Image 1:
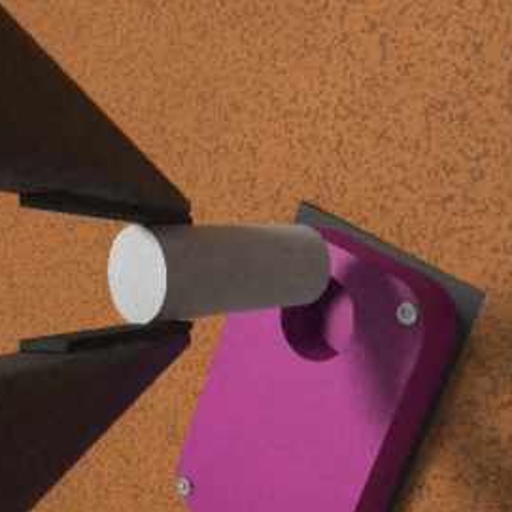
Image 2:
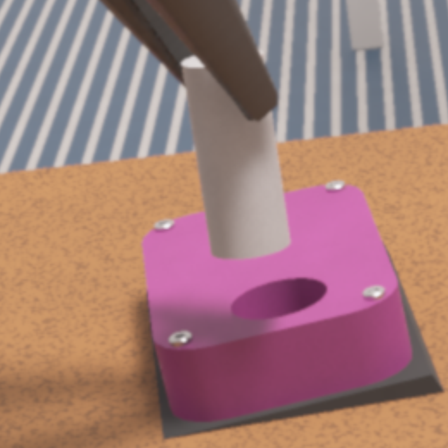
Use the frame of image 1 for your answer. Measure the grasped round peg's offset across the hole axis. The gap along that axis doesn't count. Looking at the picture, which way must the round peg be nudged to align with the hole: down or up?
Down

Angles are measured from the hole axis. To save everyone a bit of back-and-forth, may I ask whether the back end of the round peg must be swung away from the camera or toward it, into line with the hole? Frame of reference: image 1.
Toward

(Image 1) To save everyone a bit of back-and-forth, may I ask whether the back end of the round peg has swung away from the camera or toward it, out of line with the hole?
Away

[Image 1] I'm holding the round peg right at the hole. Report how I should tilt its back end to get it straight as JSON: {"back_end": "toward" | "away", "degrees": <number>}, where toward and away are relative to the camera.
{"back_end": "toward", "degrees": 6}

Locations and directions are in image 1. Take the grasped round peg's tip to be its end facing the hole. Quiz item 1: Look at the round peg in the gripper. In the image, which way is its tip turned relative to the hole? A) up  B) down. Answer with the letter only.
A

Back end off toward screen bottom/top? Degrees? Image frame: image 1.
Toward screen bottom, 3°

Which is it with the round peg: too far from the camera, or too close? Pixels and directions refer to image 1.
Too close to the camera, 9.3 mm.

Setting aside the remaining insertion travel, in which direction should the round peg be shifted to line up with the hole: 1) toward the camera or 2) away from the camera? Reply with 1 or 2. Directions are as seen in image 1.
2

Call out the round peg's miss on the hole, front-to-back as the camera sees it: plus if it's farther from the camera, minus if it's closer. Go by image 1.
-9.3 mm
